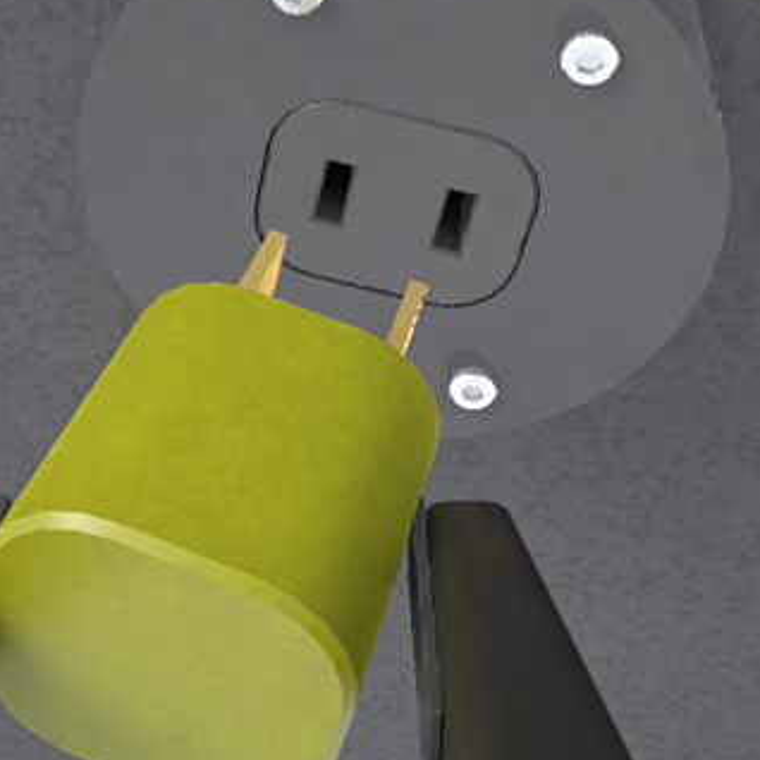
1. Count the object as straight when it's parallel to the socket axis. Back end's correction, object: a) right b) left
a
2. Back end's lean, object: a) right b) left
b
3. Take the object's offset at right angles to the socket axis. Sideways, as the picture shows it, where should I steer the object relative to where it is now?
Further right
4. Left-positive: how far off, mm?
3 mm
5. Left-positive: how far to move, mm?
-3 mm
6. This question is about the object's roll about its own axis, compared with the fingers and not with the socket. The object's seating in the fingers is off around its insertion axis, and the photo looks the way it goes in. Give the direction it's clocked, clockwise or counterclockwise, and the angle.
clockwise, 12°
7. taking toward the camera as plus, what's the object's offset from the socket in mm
+6 mm
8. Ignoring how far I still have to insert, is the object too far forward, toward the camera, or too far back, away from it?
It's too far forward.
